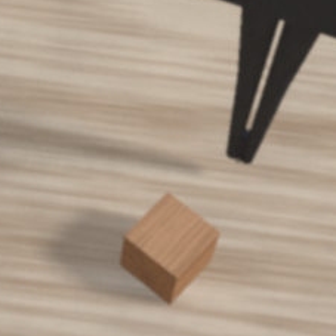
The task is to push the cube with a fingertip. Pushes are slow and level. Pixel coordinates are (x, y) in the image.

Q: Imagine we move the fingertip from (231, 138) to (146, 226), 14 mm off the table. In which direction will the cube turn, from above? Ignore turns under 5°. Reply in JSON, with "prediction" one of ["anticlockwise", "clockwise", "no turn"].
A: {"prediction": "anticlockwise"}
